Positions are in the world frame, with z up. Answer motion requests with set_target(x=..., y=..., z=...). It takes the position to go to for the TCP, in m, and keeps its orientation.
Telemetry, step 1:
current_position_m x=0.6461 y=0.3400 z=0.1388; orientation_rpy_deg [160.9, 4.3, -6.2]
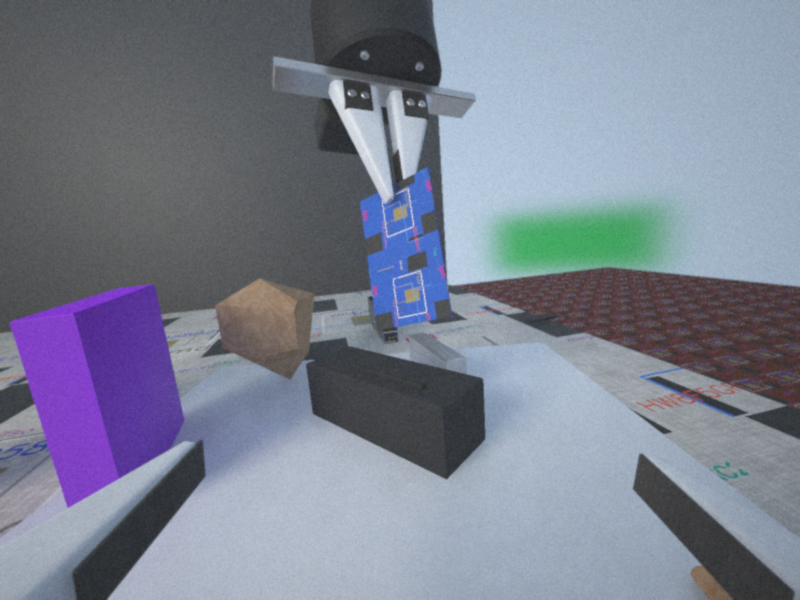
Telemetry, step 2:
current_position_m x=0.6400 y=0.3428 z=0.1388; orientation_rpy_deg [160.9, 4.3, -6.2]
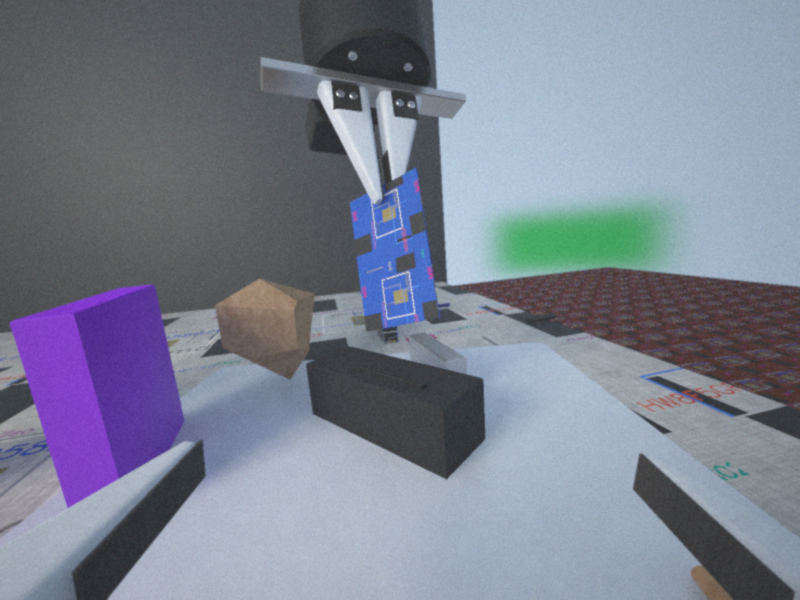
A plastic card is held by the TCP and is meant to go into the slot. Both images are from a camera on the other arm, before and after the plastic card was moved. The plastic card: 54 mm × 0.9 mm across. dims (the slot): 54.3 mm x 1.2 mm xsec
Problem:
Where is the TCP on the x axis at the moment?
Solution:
0.6400 m
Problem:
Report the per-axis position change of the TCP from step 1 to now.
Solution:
x=-0.0061 y=0.0028 z=0.0000
